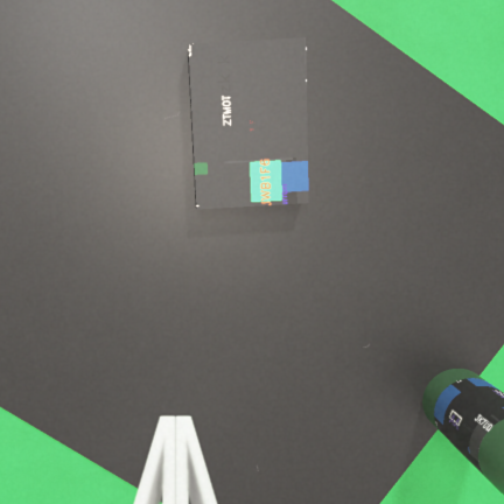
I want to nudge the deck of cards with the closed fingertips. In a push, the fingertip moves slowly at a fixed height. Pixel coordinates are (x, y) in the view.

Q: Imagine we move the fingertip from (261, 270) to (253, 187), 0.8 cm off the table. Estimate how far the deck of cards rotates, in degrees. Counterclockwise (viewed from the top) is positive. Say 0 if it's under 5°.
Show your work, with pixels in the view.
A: In the view, it goes mostly up.
The center of mass is at (247, 126).
The push's line passes through the center of mass.
Pushing up, through the center of mass, slides it with almost no turn.
Answer: 0
